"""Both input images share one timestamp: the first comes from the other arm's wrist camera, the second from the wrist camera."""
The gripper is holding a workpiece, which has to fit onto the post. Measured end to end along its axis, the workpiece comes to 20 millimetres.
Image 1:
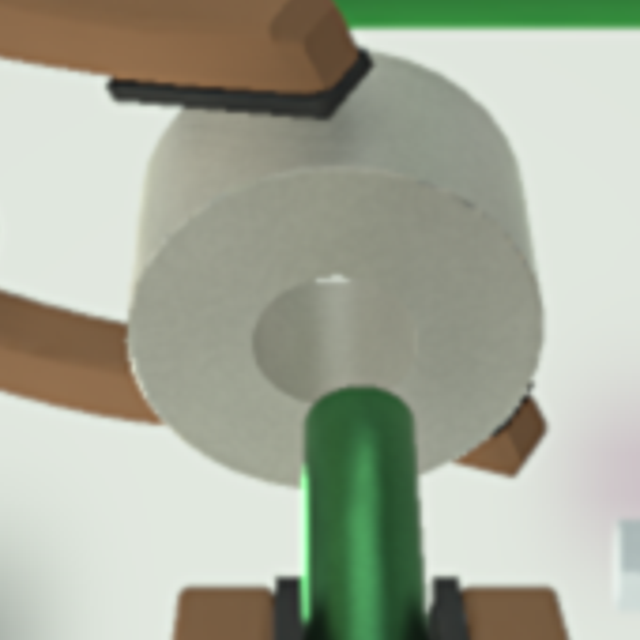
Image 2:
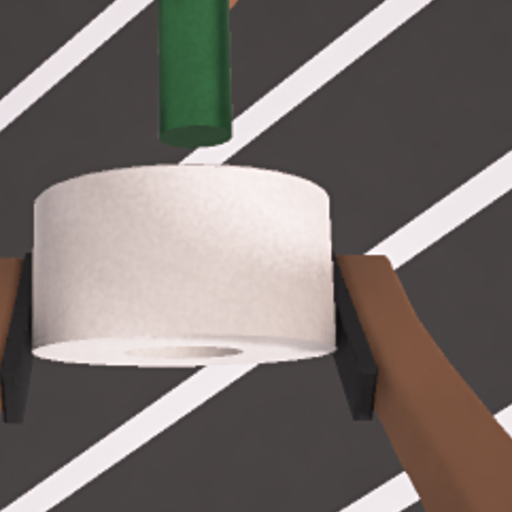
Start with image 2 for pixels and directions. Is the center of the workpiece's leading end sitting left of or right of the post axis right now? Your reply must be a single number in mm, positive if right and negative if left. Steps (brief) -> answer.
Leading end at (180, 205), post at (195, 137)
Gap along the axis ≈ 10.0 mm
Pushed straight on, it lands at (179, 134)
Its miss has a component of 16.2 px left
Scale that way ≈ 7.23 px/mm
Offset = 16.2 / 7.23 = 2.2 mm
Answer: -2.2
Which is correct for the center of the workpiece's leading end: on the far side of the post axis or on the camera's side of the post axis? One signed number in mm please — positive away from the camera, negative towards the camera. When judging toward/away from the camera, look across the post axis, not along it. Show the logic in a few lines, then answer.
Image 2: leading end at (180, 205), post at (195, 137)
Image 1: leading end at (335, 344), post at (359, 427)
Let g be the gap along the axis, d the offset away from image 2's camera, and s the offset to the right in image 2
s ≈ -2.2 mm
In image 2 it looks 9.1 mm out along the axis: 0.95 g + 0.31 d = 9.1
In image 1 it looks -2.0 mm across the axis (right is positive): 0.94 d + 0.34 s = -2.0
Solving: g = 10.0 mm, d = -1.3 mm
Answer: -1.3
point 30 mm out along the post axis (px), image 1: (352, 231)
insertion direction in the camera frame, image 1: [0.00, 0.71, -0.70]
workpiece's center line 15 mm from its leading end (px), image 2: (182, 315)
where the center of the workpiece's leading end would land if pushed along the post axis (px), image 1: (337, 415)
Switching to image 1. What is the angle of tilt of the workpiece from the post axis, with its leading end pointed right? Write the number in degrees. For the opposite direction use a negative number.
0
